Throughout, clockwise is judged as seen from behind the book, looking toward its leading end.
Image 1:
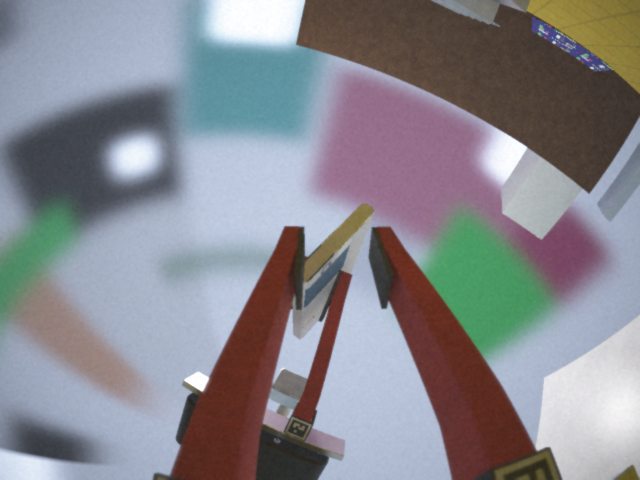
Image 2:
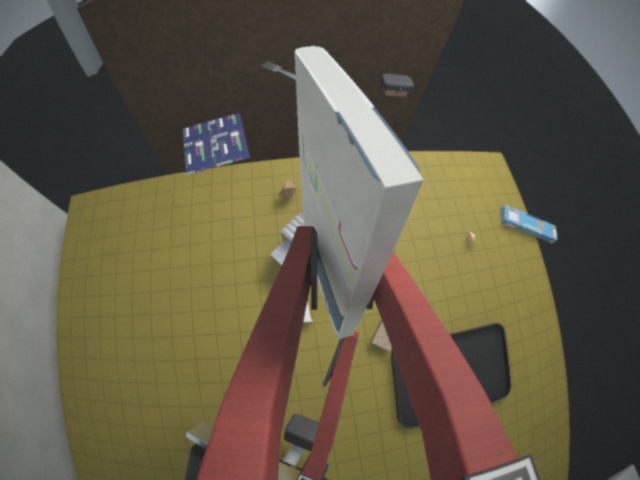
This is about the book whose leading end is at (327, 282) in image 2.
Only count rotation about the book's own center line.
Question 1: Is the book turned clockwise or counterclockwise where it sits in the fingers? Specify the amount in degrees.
counterclockwise, 16.7°

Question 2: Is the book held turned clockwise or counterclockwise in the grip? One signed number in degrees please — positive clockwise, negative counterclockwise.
-16.7
